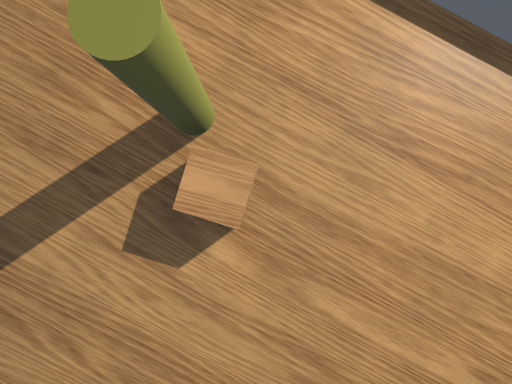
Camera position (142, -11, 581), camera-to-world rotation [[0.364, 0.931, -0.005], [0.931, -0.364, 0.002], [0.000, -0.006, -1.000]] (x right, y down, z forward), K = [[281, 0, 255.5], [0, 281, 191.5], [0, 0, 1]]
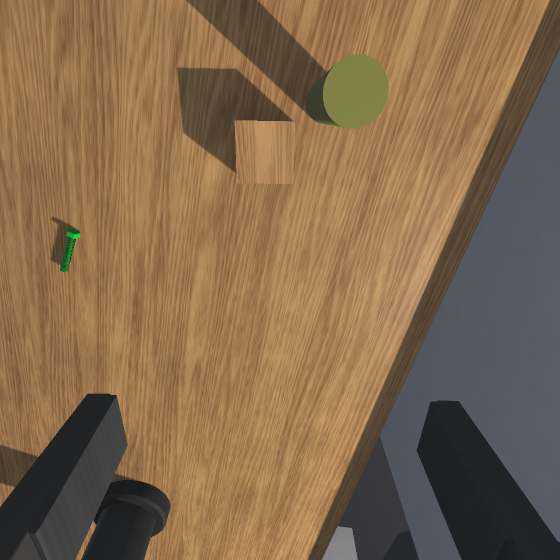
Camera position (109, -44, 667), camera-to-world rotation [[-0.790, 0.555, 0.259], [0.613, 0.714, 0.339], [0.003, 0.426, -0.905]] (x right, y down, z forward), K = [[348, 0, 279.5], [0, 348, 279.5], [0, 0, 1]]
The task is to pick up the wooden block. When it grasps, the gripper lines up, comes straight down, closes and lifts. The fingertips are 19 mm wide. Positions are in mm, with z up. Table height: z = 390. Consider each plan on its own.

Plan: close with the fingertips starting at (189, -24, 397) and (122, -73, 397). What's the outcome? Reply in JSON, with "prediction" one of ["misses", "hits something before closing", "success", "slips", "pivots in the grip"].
{"prediction": "slips"}

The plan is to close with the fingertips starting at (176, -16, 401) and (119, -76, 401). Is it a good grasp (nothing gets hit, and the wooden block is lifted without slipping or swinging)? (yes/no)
yes

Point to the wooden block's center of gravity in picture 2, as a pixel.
(265, 151)

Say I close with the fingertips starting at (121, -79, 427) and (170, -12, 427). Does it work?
No

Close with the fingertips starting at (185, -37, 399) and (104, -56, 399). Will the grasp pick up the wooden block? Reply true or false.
false

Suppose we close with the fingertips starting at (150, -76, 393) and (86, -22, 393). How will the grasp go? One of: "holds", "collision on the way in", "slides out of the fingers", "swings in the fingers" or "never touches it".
collision on the way in
